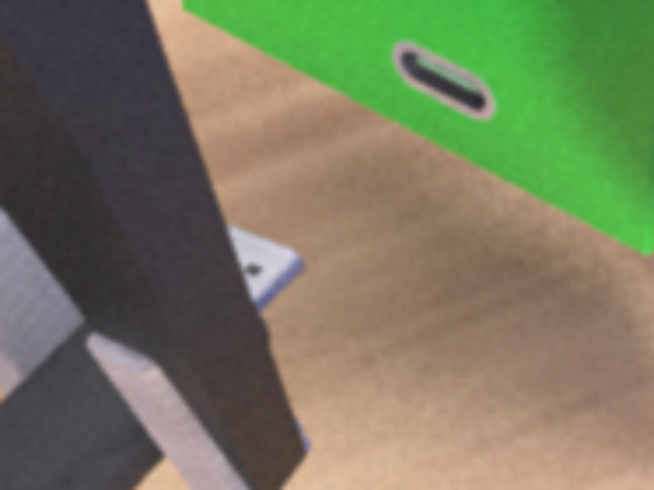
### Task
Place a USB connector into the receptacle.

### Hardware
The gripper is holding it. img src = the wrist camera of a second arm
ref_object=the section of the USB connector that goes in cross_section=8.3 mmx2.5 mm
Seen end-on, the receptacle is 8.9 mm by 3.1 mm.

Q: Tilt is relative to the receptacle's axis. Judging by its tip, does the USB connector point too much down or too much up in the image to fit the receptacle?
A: up
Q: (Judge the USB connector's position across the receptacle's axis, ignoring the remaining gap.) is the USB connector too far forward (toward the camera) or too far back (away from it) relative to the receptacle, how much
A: too far back, 1 mm
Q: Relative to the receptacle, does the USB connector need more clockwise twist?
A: Yes.
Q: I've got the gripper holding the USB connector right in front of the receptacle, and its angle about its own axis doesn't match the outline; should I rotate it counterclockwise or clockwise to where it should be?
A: Rotate it 10° clockwise.
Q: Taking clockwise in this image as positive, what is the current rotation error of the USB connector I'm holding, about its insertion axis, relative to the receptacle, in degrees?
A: -10°
